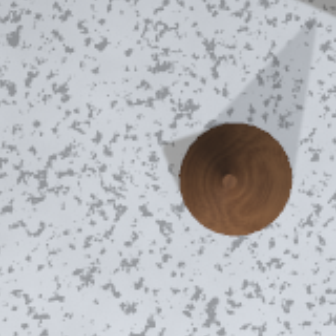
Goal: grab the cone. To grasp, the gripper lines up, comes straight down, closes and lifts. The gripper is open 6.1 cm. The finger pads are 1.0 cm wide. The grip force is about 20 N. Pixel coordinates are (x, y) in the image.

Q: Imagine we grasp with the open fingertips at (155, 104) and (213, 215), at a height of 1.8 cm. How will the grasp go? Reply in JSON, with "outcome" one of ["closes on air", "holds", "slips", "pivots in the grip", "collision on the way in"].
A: {"outcome": "collision on the way in"}
